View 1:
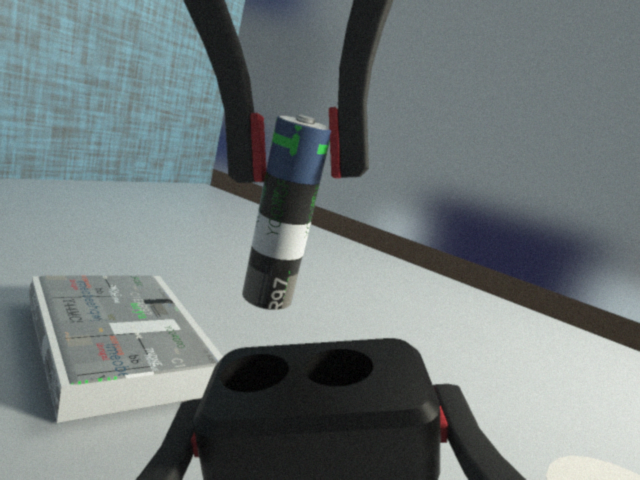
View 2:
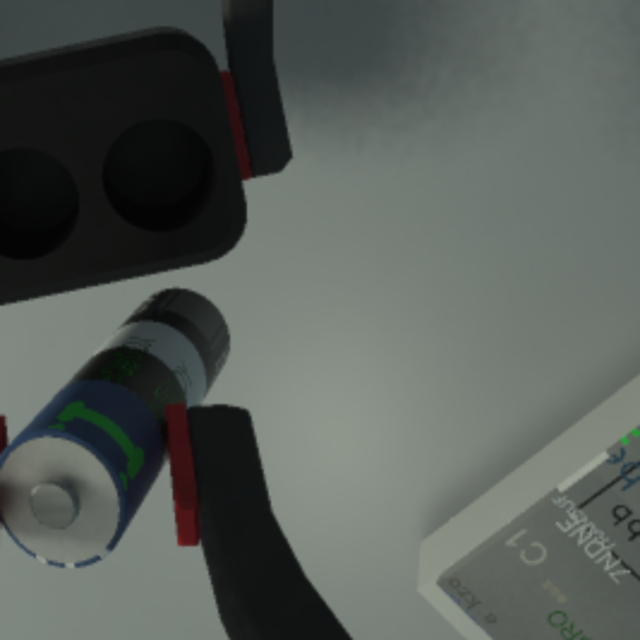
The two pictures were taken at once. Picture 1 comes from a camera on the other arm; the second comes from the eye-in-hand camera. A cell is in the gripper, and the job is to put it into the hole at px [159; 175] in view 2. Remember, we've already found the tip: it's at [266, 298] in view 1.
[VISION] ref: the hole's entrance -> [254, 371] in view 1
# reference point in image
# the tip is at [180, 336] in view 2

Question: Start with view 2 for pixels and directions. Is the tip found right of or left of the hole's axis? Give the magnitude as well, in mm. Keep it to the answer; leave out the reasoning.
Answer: 2.7 mm right

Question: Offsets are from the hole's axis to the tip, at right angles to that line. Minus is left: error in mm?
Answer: 2.7 mm

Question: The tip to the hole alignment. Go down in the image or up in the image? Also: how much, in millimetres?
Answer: 21.0 mm up

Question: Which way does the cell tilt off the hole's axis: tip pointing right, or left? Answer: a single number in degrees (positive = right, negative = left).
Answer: 18

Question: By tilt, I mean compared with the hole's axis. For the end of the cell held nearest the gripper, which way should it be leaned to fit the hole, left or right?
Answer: right

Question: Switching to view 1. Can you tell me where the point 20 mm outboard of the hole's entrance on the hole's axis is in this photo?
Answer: [245, 297]

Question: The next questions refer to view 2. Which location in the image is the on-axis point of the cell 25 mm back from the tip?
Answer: [130, 404]

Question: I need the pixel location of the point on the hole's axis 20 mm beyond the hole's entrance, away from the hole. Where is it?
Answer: [166, 204]

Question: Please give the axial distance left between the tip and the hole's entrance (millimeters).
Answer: 10.4

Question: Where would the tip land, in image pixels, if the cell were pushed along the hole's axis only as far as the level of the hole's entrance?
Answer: [176, 314]

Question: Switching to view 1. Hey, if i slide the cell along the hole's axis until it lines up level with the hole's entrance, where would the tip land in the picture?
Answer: [270, 331]

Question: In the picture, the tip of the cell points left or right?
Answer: left
